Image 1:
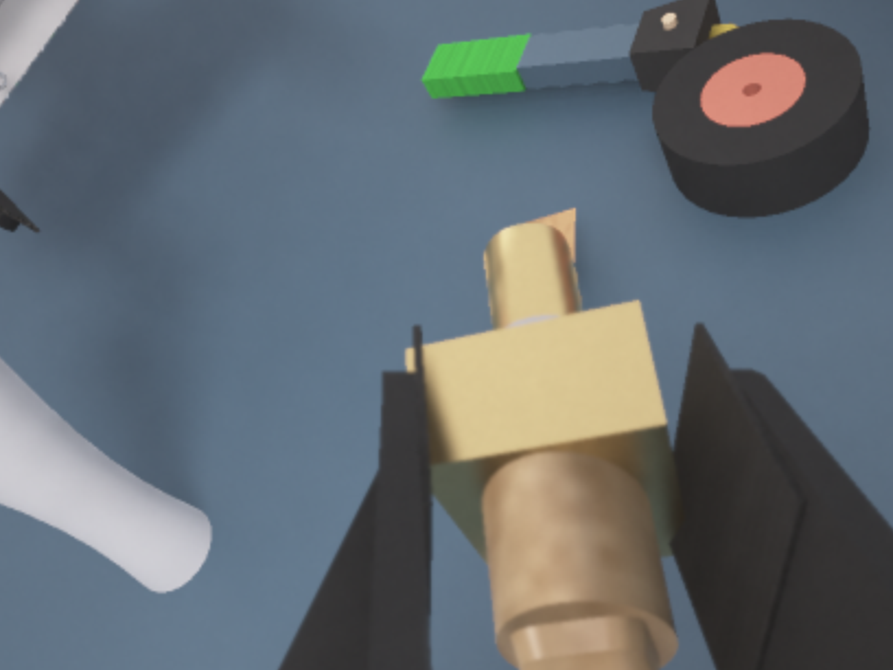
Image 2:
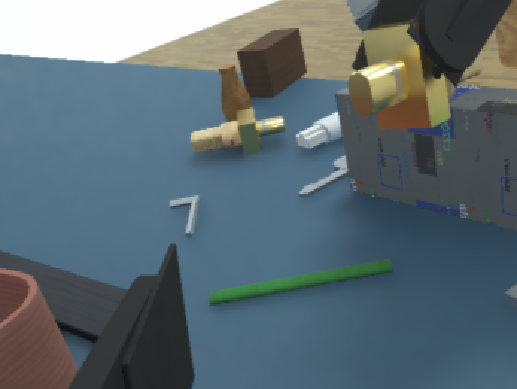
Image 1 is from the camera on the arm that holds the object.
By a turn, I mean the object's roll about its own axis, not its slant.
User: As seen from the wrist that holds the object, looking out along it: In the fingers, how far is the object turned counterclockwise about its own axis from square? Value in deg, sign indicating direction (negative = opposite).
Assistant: 18.3
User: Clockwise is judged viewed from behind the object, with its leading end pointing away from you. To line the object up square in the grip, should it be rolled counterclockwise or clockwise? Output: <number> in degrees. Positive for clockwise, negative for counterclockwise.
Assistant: 18.3
